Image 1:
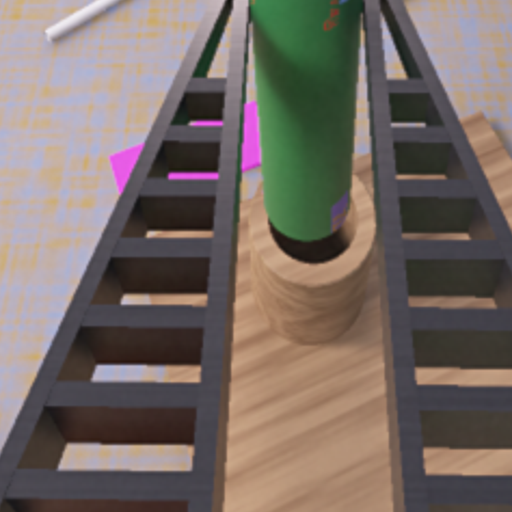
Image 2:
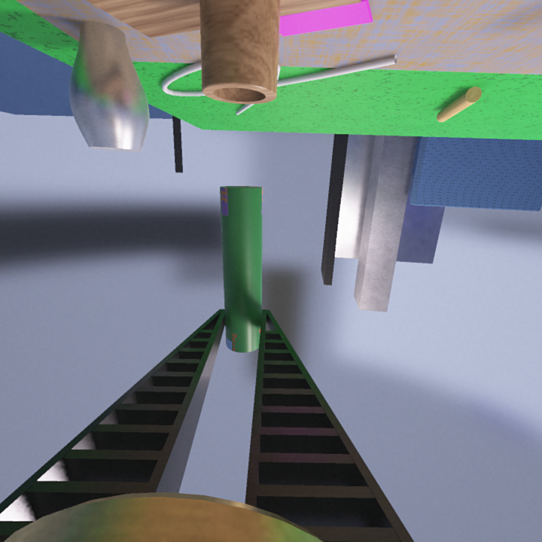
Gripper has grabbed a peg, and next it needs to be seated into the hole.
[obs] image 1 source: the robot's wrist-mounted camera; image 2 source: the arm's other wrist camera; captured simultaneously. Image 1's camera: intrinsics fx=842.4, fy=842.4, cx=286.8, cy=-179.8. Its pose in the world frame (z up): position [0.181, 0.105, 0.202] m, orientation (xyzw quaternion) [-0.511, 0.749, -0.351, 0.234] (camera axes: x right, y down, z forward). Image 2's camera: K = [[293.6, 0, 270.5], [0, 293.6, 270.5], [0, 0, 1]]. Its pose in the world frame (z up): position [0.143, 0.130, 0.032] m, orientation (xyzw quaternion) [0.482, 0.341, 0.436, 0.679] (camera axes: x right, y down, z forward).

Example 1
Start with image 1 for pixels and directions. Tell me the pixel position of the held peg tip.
(307, 196)
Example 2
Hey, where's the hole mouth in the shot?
(312, 217)
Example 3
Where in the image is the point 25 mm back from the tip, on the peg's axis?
(306, 127)
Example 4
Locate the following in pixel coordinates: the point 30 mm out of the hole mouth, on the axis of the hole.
(316, 153)
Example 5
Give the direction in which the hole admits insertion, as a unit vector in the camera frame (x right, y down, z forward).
[-0.01, 0.77, 0.64]
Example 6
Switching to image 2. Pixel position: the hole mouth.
(239, 95)
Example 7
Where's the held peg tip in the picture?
(241, 187)
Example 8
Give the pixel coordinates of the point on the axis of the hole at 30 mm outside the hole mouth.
(239, 171)
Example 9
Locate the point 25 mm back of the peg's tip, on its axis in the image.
(242, 246)
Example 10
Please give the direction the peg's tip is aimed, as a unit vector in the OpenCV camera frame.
[0.02, -0.95, -0.32]
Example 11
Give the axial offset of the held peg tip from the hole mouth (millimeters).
36.0
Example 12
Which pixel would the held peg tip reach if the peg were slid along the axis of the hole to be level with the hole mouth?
(242, 86)
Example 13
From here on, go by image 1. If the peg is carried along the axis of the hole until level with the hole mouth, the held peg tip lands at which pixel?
(303, 272)
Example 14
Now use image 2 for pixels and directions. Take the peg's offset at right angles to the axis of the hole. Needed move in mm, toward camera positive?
-12.6 mm
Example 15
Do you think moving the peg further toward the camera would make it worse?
Yes
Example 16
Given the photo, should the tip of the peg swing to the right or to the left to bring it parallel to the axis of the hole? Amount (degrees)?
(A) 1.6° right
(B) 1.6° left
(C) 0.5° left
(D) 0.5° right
A
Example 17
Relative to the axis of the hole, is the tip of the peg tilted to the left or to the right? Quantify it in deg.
1.6° left
